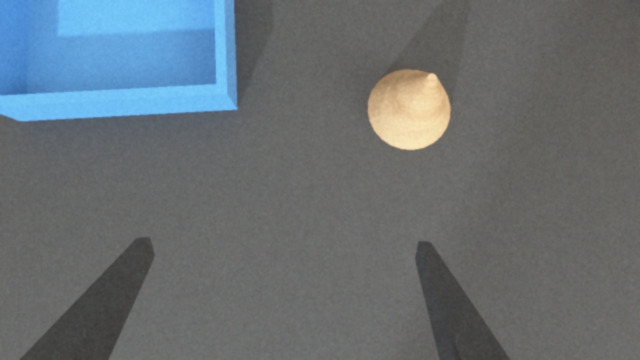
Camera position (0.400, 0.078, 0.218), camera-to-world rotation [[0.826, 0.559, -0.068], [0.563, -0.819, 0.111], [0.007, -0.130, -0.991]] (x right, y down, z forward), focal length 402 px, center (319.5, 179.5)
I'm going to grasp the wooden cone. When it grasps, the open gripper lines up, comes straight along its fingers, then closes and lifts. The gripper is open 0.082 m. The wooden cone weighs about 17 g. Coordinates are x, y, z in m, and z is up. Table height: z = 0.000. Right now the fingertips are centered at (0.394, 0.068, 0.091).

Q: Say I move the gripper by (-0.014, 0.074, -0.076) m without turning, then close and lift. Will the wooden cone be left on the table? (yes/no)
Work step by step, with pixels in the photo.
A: Open fingertips: (276, 107) and (433, 109)
Their height above the table: 0.015 m
Way in: a finger hits the wooden cone at (438, 109).
Answer: yes

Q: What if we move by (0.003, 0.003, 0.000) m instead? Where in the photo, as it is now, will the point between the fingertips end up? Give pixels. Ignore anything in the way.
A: (298, 246)

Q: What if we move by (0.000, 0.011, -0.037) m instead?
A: (307, 221)
